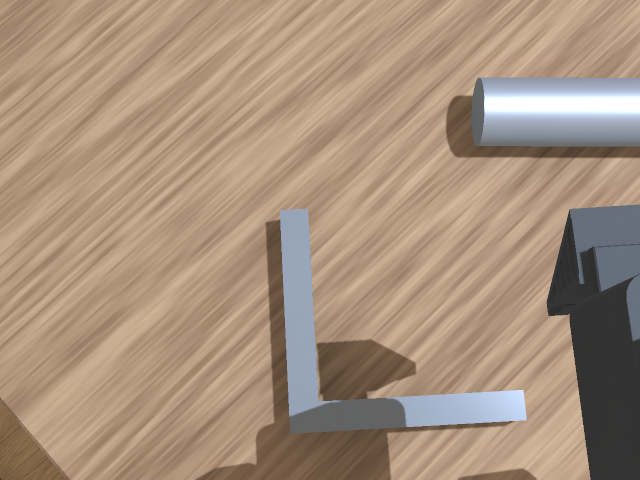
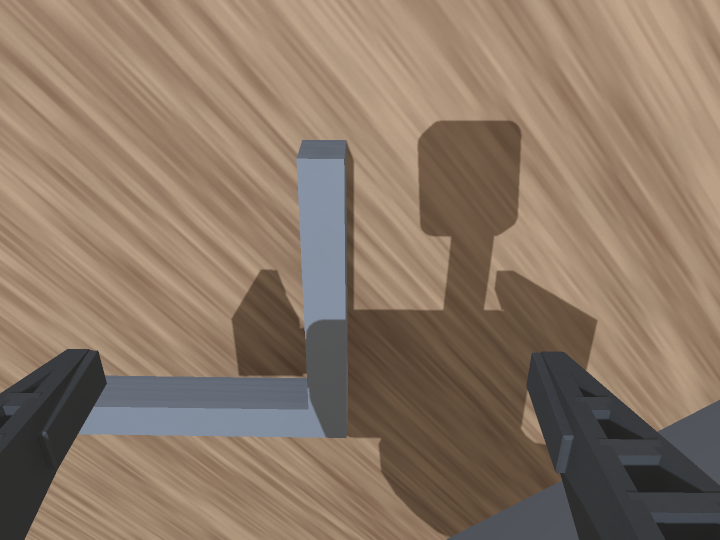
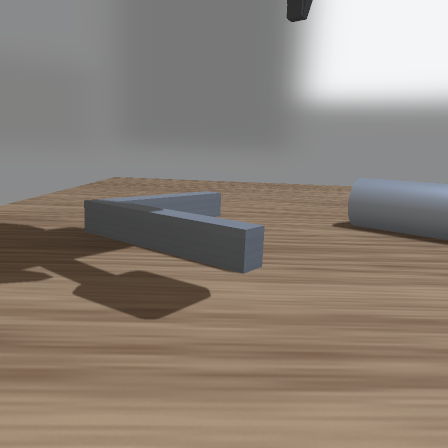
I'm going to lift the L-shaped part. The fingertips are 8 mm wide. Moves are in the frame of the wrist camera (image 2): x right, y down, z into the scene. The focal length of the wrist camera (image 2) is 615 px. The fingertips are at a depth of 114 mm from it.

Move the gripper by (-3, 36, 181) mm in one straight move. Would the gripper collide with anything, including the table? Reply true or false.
true
